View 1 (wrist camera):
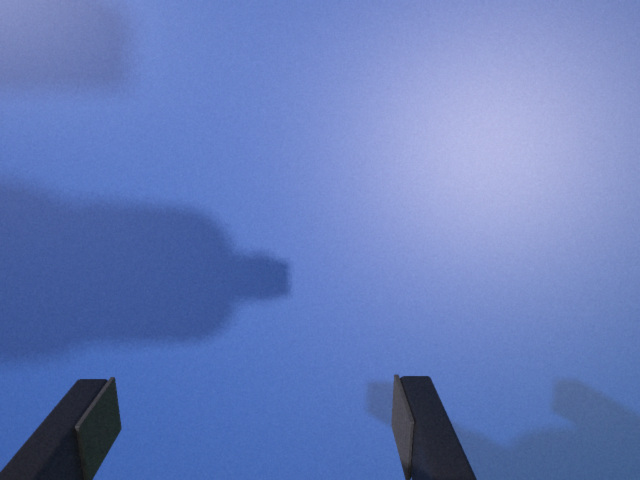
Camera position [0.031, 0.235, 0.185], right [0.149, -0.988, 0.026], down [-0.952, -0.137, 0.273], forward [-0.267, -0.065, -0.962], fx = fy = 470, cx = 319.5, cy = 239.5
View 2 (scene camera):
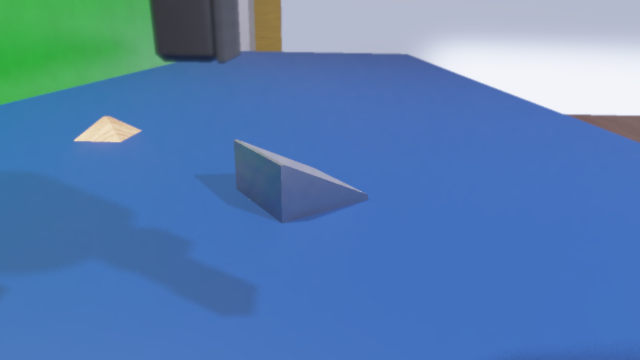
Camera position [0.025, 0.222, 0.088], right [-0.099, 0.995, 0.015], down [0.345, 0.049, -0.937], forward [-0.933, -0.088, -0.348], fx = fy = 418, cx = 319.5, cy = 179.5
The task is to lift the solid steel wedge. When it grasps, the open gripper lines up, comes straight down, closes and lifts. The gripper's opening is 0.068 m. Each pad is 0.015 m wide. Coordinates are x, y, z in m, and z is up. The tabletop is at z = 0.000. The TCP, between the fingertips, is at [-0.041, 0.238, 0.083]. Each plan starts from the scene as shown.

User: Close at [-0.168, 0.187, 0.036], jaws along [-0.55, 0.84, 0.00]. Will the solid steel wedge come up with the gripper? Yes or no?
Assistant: No

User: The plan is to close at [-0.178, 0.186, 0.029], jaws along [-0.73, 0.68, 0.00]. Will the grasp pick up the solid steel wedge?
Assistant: No.
